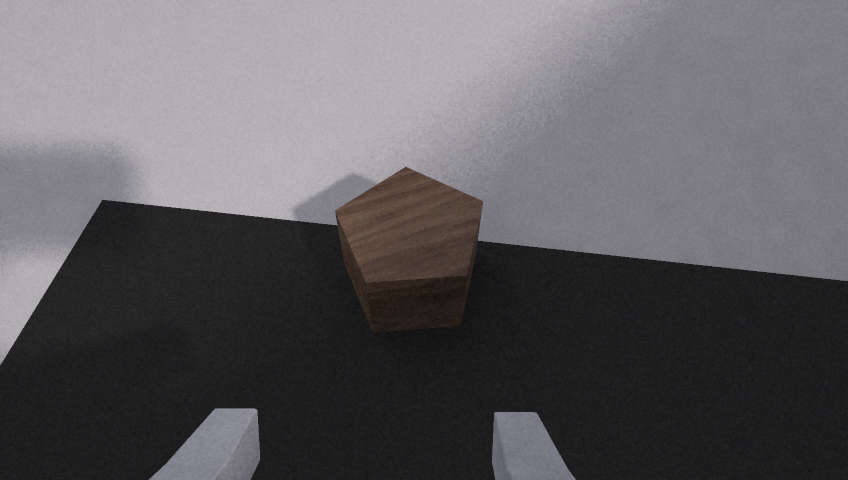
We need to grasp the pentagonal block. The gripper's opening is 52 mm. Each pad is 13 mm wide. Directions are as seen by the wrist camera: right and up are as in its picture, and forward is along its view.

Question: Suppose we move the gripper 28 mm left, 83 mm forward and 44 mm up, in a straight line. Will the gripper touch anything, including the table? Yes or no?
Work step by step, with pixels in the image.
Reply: Path of the gripper's tip: [375, 436] to [318, 239]
Height above the table: 68 mm to 28 mm
After 75 mm, a finger hits the pentagonal block at [405, 279].
Answer: Yes

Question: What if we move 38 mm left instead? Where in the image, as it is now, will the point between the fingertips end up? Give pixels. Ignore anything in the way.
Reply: [202, 436]

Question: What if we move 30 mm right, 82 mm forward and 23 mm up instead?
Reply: [476, 297]

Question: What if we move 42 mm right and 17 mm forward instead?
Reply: [550, 413]

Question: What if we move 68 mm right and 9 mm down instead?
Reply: [680, 476]

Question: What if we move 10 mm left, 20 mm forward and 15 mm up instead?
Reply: [342, 352]

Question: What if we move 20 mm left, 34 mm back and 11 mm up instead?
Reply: [235, 442]

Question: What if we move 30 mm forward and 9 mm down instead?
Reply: [385, 434]
